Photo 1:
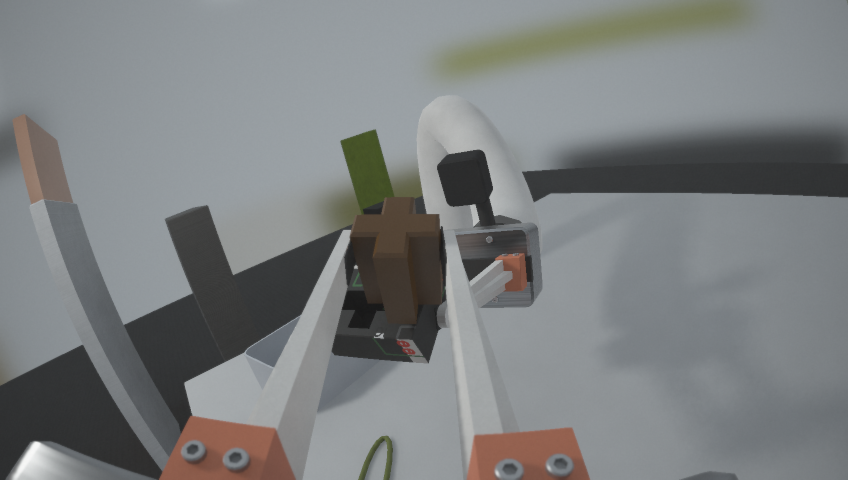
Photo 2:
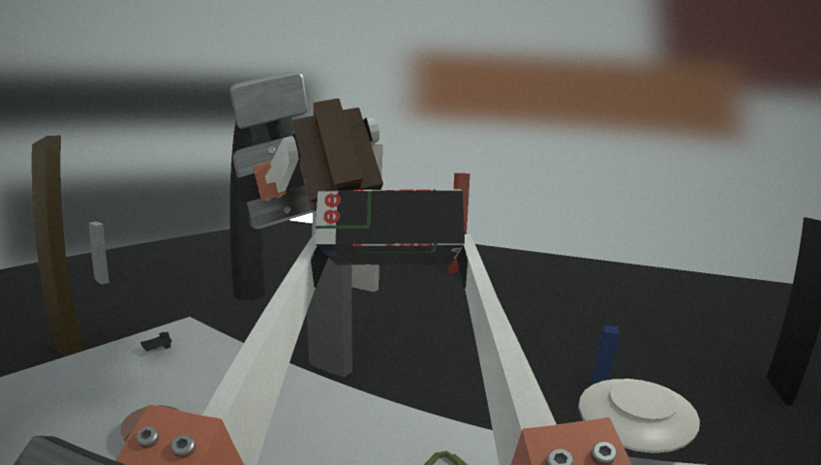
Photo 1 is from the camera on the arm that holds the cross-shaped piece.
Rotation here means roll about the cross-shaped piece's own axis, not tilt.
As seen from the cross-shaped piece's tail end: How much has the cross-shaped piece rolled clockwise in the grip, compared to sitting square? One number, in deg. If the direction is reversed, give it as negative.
4

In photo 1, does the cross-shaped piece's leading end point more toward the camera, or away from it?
away

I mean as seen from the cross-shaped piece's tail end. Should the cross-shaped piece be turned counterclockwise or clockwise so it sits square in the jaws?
counterclockwise

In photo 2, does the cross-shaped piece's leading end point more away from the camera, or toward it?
toward
